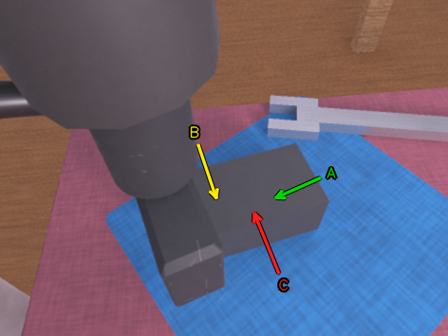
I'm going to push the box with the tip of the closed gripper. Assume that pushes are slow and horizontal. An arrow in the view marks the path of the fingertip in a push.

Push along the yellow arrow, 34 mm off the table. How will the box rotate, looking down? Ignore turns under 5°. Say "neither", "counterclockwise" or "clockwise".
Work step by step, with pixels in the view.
The push goes from (198, 145) to (216, 197).
In the view, it goes mostly down.
The center of mass is at (252, 201). Projected to the push's height, it's at (253, 196).
The push's line passes left of the center of mass.
Pushing down, left of the center of mass, turns it counterclockwise.
Answer: counterclockwise
